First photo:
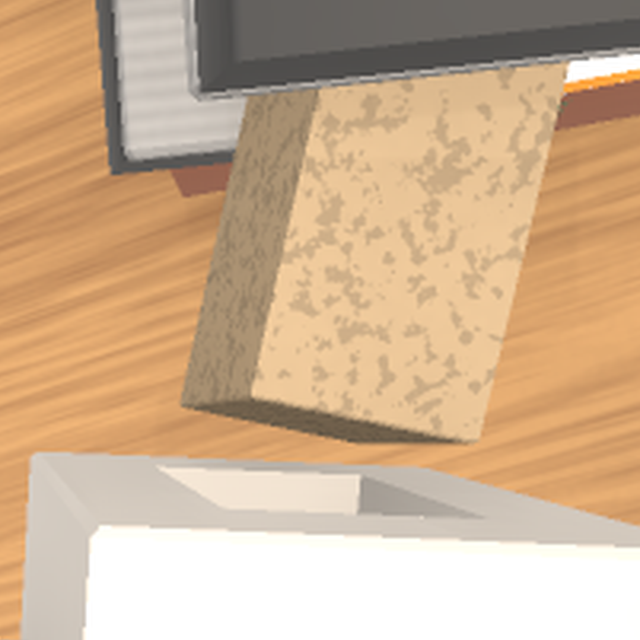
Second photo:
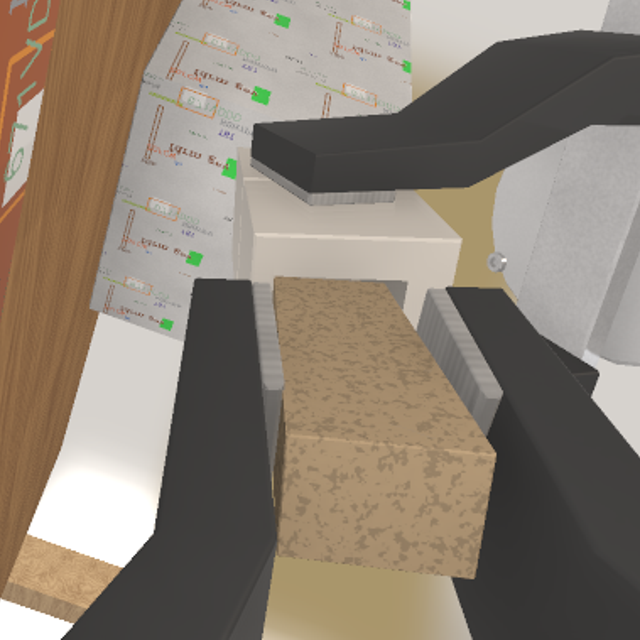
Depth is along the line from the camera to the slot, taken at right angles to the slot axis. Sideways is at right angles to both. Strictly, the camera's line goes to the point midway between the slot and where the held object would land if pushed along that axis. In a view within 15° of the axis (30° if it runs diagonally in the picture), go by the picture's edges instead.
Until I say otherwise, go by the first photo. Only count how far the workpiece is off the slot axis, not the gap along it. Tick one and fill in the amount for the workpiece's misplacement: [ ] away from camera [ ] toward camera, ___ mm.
Away from camera, 4.0 mm
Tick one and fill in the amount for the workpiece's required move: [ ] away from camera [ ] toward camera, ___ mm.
Toward camera, 4.0 mm
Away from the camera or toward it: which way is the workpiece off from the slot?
away
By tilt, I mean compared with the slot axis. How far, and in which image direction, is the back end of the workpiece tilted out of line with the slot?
7° to the right
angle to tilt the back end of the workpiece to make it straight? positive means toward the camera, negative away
+8°
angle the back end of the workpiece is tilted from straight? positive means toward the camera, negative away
-8°
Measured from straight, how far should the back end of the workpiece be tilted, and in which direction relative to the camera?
8°, toward the camera
